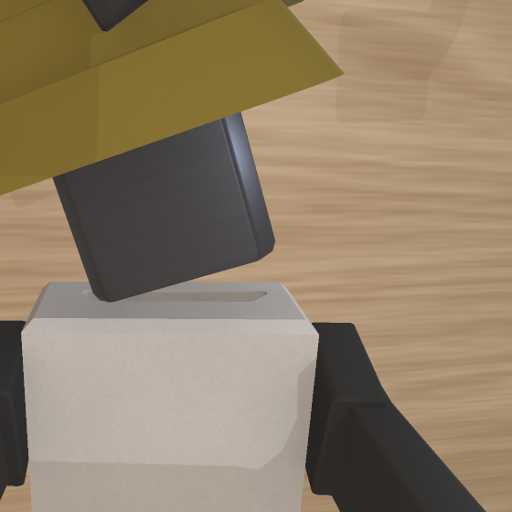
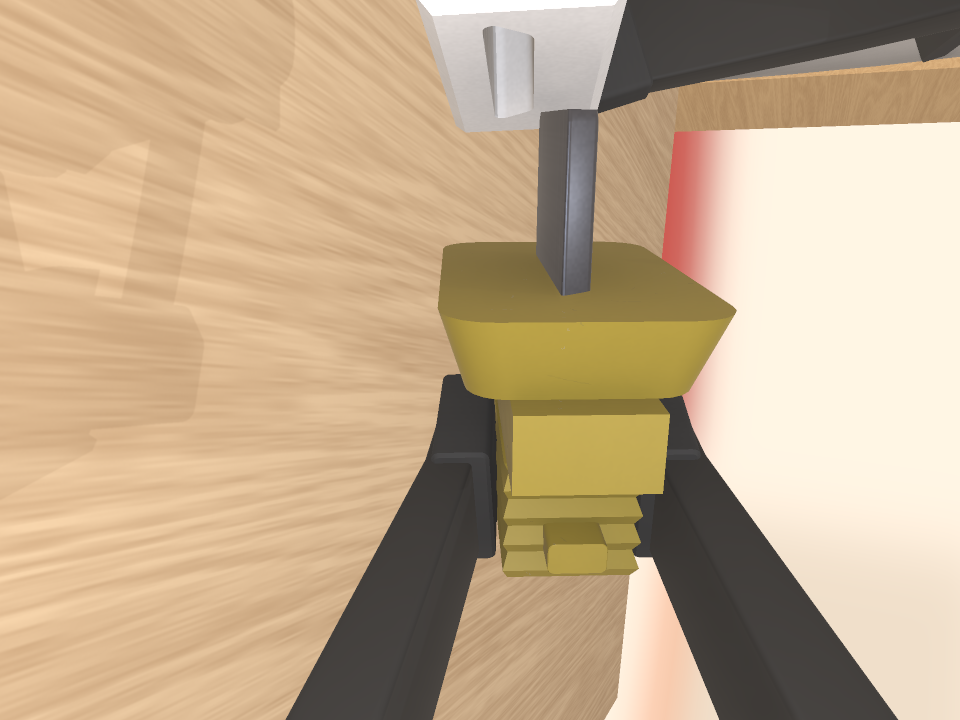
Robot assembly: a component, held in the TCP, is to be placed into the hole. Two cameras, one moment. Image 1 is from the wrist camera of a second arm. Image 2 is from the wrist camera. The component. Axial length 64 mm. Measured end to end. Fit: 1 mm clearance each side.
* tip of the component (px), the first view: (182, 279)
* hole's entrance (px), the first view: (173, 295)
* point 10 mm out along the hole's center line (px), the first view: (175, 241)
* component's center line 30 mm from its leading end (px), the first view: (126, 99)
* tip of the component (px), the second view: (567, 110)
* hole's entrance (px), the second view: (511, 78)
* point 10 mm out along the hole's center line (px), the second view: (513, 147)
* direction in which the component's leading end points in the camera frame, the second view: [0.00, -0.95, -0.31]
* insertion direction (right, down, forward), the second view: [-0.02, -1.00, 0.01]
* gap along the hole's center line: 5.4 mm
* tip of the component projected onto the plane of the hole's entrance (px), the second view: (566, 73)
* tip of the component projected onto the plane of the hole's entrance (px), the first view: (181, 309)
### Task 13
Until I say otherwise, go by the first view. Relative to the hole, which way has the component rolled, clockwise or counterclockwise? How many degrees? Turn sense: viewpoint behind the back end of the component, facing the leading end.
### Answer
clockwise, 6°
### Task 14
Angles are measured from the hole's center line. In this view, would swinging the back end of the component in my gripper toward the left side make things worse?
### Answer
Yes
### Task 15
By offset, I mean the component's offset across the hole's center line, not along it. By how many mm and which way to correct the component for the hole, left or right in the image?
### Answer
1.5 mm left
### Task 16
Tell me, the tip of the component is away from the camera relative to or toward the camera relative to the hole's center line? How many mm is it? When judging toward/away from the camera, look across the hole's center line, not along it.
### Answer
toward, 7.7 mm
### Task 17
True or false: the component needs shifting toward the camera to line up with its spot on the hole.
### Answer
False
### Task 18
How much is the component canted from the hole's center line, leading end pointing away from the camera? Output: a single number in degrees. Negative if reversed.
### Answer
-2
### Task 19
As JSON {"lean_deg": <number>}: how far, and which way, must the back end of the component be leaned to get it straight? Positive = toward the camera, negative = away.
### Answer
{"lean_deg": 2}
